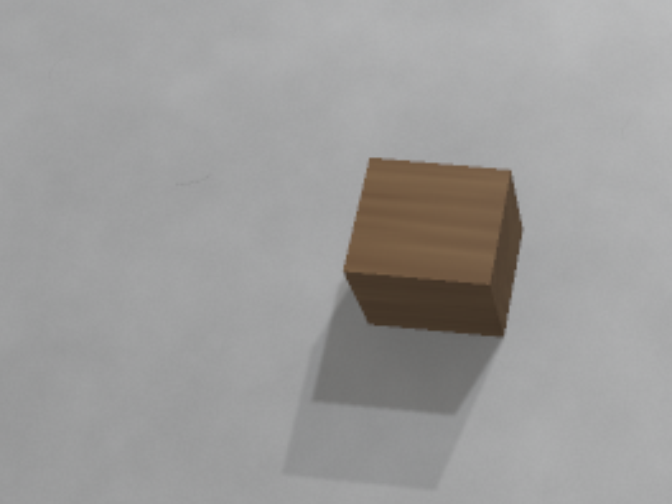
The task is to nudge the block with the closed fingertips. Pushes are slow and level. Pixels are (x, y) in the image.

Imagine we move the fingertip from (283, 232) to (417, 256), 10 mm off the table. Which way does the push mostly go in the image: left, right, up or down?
right

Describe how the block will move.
It slides along with almost no turn.
